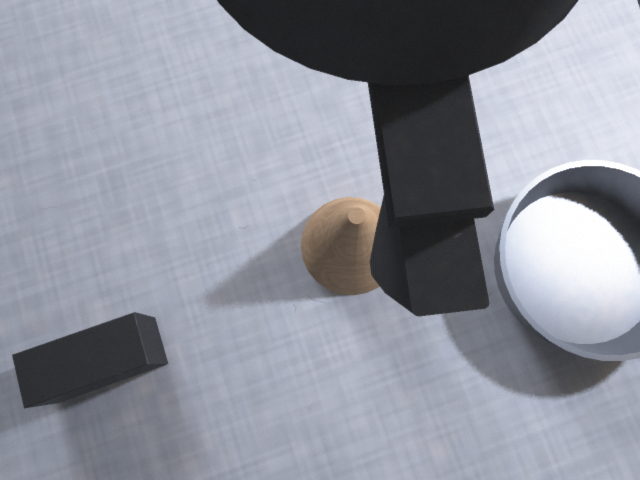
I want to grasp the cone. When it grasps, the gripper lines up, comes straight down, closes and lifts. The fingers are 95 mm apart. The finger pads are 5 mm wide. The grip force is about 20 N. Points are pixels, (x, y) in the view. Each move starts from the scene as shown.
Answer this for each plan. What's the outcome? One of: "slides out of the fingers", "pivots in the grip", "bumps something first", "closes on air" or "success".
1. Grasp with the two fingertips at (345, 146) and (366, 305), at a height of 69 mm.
success
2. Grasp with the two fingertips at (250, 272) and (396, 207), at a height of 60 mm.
success
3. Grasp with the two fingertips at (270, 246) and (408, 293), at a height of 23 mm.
slides out of the fingers
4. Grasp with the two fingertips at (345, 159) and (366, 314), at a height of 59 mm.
success
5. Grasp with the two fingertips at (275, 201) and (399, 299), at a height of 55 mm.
closes on air
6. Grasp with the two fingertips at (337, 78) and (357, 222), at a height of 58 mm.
bumps something first
